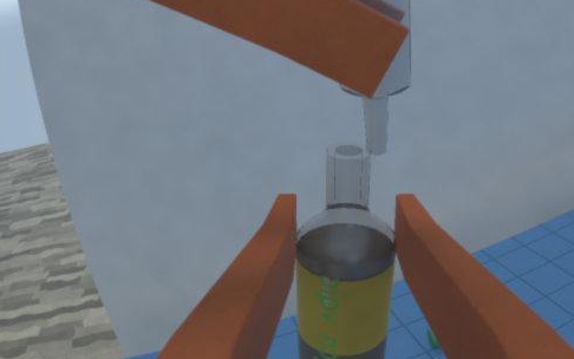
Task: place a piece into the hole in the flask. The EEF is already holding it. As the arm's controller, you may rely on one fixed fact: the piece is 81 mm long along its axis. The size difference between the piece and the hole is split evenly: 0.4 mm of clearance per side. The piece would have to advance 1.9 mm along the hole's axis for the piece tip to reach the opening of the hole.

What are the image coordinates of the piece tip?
(376, 149)
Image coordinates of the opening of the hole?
(348, 150)
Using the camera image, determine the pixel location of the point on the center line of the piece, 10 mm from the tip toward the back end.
(375, 111)
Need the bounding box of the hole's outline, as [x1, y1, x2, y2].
[335, 145, 362, 155]
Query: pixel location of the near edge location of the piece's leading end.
(377, 155)
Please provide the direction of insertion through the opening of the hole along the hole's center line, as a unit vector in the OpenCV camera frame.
[-0.01, 0.95, 0.31]
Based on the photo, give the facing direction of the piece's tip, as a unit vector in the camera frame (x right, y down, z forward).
[0.07, 0.90, 0.44]
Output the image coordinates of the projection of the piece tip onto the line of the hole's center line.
(349, 143)
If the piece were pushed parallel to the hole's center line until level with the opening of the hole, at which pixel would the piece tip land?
(376, 157)
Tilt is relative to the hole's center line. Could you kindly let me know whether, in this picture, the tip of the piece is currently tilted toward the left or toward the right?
The tip is tilted toward the right.
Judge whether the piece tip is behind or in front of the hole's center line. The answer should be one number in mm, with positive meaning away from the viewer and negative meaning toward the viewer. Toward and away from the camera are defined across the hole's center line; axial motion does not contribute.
-3.5
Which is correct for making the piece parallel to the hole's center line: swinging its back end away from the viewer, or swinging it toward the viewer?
Away
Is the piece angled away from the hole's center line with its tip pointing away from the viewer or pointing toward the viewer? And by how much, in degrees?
8° away
